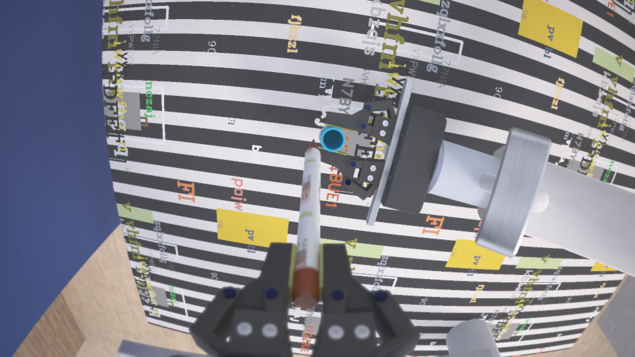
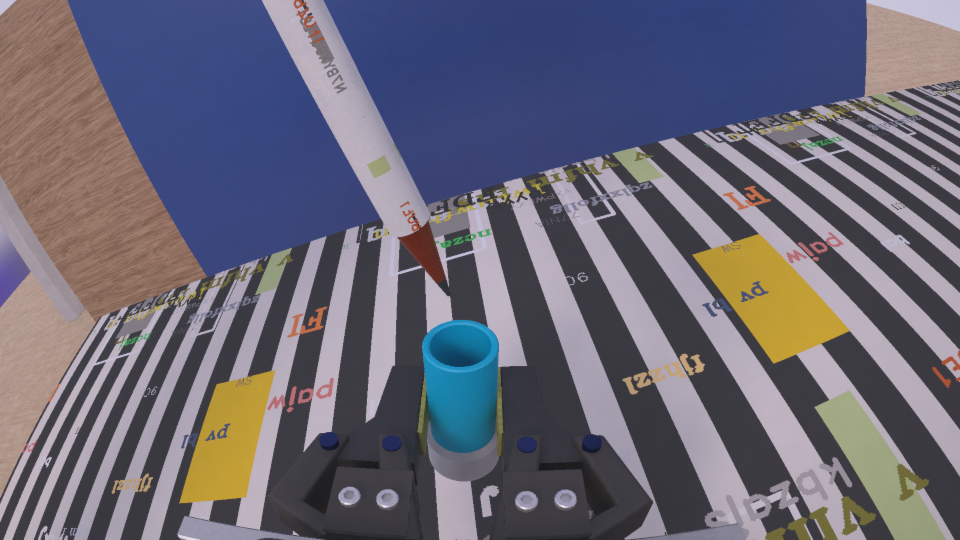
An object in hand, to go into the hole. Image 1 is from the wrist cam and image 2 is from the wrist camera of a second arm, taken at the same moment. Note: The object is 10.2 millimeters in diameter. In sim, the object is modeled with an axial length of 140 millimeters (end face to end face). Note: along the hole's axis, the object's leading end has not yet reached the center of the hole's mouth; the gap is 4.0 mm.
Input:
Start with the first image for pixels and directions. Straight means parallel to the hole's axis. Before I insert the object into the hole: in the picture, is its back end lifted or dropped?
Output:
Dropped

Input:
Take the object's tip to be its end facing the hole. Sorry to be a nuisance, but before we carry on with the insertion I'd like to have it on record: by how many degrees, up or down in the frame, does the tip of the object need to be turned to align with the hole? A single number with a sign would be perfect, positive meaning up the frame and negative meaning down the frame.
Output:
-21°

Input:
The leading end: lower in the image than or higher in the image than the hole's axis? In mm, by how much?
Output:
higher, 0.2 mm

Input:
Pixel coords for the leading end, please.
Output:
[313, 139]

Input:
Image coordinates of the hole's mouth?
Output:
[332, 139]

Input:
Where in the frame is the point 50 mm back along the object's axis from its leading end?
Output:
[311, 175]

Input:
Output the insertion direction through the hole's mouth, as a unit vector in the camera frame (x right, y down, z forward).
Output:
[0.01, -0.18, 0.98]

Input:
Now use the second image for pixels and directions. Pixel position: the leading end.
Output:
[449, 295]

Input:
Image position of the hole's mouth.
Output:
[460, 343]

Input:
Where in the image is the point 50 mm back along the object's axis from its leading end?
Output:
[356, 123]

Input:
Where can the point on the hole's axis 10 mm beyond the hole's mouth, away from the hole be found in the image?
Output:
[459, 311]

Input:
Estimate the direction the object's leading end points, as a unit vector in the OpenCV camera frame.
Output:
[0.34, 0.72, 0.60]

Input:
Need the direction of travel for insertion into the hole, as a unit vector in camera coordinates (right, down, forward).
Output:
[0.00, 0.82, 0.57]

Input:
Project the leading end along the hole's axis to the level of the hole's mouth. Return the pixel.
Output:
[449, 307]

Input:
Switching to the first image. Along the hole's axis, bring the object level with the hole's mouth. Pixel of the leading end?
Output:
[313, 139]

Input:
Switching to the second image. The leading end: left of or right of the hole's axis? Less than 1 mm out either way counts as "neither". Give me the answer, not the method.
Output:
left

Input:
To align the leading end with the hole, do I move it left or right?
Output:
right
